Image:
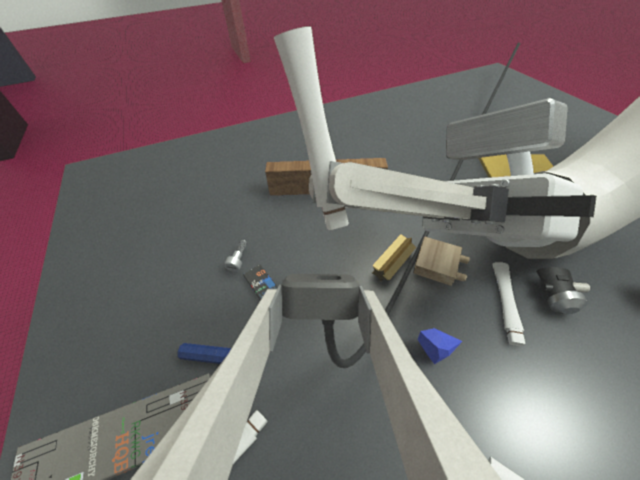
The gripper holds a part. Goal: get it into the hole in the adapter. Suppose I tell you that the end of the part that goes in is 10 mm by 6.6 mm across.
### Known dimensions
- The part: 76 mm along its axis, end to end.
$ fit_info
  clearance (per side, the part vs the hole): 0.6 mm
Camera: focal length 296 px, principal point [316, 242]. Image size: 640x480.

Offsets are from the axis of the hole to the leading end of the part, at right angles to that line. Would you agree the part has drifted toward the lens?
No

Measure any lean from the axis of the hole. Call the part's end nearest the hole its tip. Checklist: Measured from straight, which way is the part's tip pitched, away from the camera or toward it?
The tip is pitched 17° away from the camera.

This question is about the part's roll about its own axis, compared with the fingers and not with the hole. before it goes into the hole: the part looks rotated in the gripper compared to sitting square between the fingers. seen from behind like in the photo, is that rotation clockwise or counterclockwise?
clockwise

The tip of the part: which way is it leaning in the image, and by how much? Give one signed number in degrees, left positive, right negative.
-13°

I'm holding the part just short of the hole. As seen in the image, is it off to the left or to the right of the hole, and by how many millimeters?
To the right, 3.5 mm

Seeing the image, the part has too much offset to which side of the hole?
The right
